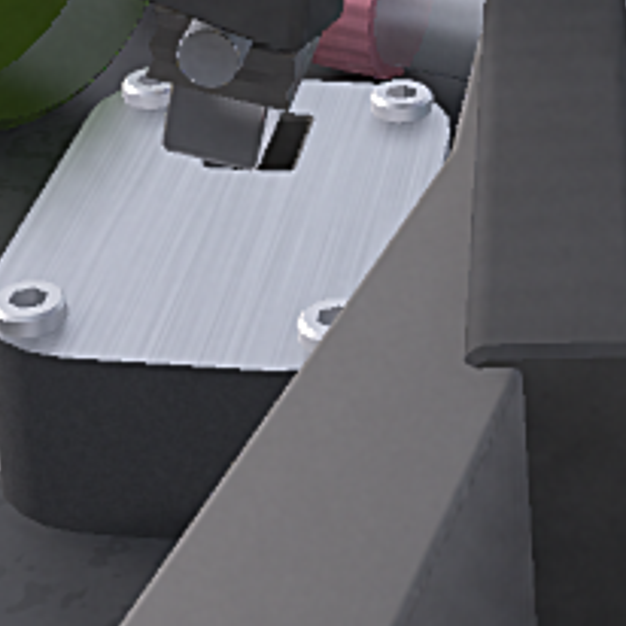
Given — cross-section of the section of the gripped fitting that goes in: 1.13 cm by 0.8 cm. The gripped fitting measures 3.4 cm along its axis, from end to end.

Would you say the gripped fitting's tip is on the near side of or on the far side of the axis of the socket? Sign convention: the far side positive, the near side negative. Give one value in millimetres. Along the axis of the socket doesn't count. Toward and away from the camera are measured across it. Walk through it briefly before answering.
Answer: Lower end at x=223, y=130, socket at x=259, y=140
Gap along the axis ≈ 16.4 mm
Pushed straight in, it lands at x=231, y=299
Its miss has a component of 156.3 px to the near side
Scale that way ≈ 5.28 px/mm
Offset = 156.3 / 5.28 = 29.6 mm
So: -29.6
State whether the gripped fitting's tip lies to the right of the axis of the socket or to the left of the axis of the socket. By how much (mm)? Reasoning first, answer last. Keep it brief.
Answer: Lower end at x=223, y=130, socket at x=259, y=140
Gap along the axis ≈ 16.4 mm
Pushed straight in, it lands at x=231, y=299
Its miss has a component of 34.9 px left
Scale that way ≈ 10.73 px/mm
Offset = 34.9 / 10.73 = 3.3 mm
So: 3.3 mm left
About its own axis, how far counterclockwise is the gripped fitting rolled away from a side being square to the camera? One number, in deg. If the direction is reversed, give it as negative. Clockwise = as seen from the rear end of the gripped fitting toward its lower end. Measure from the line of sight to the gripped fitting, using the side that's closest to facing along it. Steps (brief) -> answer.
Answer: Across its lower end, its midline runs from x=178, y=119 to x=267, y=141
Square to the camera, that would run from x=177, y=122 to x=268, y=138
So it's rolled about 8° clockwise
So: -8
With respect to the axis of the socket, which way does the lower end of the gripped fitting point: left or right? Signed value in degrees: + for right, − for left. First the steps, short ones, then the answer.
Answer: Lower end at x=223, y=130
10 mm back along its center line: x=242, y=24
If it were straight, that would be at x=217, y=20
The difference has a component of 24.4 px right
At about 12.48 px/mm, that's 24.4 / 12.48 = 2.0 mm
Its rear end leans asin(2.0 / 10) = 12° that way, so its lower end points left
So: -12
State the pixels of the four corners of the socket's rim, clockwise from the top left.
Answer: x=230, y=112, x=310, y=116, x=290, y=170, x=205, y=165
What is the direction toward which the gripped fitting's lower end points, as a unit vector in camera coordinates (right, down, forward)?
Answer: [-0.21, 0.88, 0.43]
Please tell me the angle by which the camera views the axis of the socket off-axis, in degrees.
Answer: 63
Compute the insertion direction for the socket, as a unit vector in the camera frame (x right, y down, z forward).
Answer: [-0.01, 0.91, 0.42]
